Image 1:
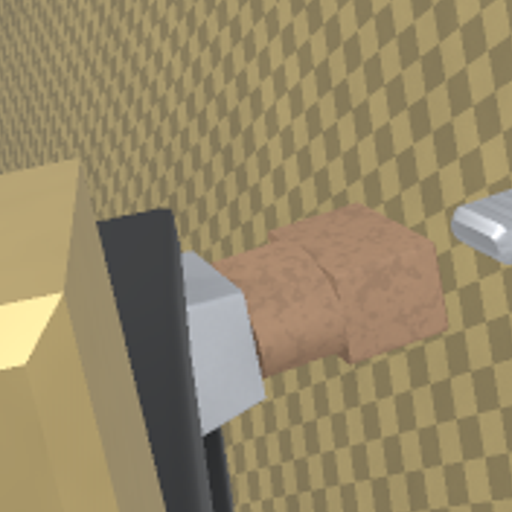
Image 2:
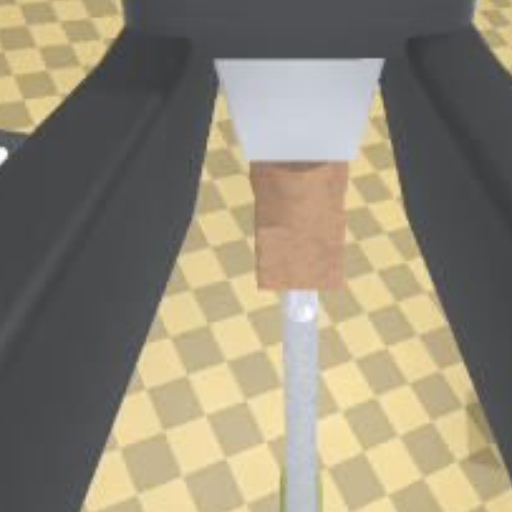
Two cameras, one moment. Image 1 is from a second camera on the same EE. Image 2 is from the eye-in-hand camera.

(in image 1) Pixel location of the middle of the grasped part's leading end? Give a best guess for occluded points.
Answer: x=402, y=262

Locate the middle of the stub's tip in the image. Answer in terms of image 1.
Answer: x=474, y=238

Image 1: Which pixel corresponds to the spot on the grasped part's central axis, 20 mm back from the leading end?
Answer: x=244, y=316

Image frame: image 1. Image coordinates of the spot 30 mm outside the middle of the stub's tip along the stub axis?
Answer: x=240, y=317

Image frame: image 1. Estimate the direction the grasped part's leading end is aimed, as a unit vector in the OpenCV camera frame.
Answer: [0.93, -0.28, 0.23]

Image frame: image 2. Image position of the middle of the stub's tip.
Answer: x=299, y=276

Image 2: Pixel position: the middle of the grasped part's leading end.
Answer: x=299, y=231

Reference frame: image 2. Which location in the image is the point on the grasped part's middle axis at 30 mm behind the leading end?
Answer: x=298, y=59

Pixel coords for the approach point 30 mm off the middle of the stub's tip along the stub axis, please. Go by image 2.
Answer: x=299, y=120

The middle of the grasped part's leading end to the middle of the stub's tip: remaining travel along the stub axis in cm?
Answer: 0.9 cm

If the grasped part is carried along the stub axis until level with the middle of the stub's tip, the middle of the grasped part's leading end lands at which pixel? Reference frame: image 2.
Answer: x=299, y=276

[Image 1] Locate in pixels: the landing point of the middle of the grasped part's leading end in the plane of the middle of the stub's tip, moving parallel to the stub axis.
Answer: x=474, y=238

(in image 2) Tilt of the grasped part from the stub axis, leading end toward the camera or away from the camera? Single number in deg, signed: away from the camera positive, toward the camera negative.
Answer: 0

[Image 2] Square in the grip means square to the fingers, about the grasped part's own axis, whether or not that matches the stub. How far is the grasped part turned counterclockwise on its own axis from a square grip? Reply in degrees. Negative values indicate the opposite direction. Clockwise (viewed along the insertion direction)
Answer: 0

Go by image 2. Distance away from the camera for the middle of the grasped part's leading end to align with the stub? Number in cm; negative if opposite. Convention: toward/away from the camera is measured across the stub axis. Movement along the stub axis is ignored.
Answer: 0.0
